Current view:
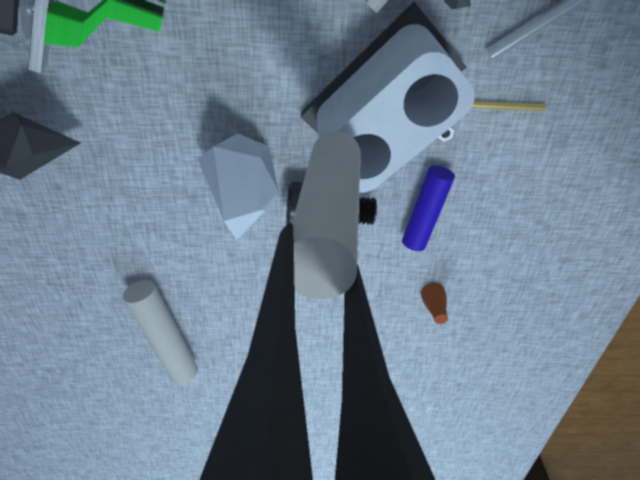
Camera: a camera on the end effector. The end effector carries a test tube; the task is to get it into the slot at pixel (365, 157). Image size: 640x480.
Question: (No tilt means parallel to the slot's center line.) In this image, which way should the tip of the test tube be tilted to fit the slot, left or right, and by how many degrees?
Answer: Left, 5 degrees
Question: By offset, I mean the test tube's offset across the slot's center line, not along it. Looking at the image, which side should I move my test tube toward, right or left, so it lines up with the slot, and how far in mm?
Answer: Right, 14.9 mm
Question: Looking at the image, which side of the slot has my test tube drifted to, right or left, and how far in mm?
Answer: Left, 14.9 mm
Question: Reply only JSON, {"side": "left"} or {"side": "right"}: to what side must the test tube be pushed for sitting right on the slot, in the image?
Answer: {"side": "right"}
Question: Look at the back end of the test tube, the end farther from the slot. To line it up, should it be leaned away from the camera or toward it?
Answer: Away
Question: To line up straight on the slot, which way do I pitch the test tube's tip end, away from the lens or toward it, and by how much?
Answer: Toward the lens, 9°
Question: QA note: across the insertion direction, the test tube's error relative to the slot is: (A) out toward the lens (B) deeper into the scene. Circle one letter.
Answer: A
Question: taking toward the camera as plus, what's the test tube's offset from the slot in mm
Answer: +9.9 mm
